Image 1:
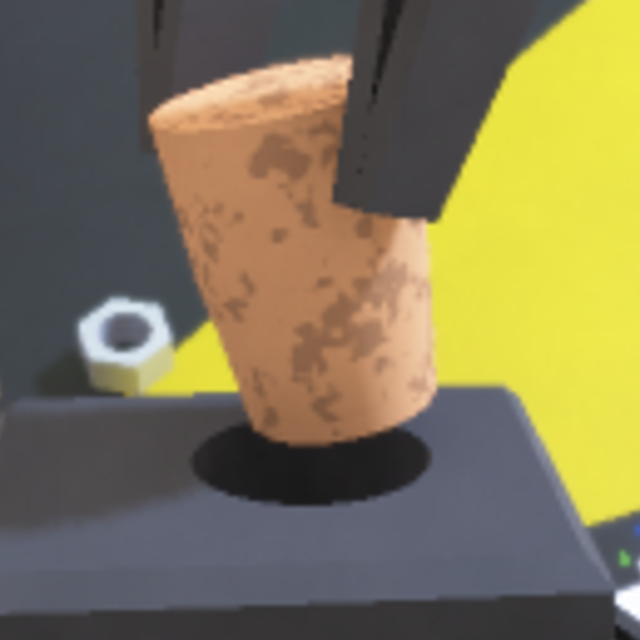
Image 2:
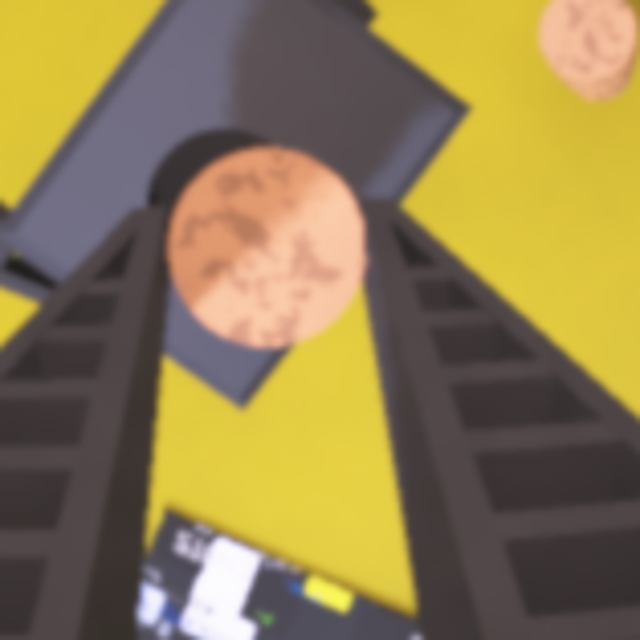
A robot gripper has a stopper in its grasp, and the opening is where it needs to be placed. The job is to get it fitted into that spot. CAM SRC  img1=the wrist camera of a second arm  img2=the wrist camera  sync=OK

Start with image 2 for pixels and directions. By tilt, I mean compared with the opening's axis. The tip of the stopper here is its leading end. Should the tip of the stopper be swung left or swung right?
It should be swung right.

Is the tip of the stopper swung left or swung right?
It's swung left.

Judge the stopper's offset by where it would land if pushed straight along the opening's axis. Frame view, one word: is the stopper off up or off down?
down

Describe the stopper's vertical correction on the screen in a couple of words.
Move it up

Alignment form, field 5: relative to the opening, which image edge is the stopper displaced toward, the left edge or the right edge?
Right edge

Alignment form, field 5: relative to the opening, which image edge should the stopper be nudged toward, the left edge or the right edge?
Left edge

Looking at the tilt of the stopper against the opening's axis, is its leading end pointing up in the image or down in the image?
Down

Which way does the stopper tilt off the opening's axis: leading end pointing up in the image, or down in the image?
Down
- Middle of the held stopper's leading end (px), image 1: [343, 399]
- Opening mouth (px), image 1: [311, 456]
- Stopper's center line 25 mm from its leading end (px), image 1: [276, 97]
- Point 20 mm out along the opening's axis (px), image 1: [305, 202]
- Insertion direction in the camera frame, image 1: [0.04, 0.91, 0.42]
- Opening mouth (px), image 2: [224, 206]
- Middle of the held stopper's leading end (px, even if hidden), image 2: [242, 251]
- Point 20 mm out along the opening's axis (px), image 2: [228, 231]
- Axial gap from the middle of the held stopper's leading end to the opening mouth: 3 mm
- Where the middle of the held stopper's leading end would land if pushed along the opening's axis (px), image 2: [241, 247]
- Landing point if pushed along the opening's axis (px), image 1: [343, 433]
